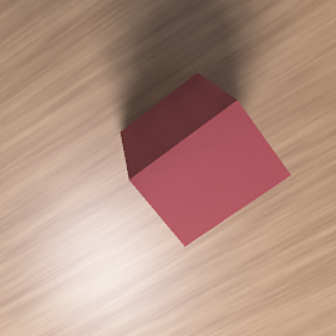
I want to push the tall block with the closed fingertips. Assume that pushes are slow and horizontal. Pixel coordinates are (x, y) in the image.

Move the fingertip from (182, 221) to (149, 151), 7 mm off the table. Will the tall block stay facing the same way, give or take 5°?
No
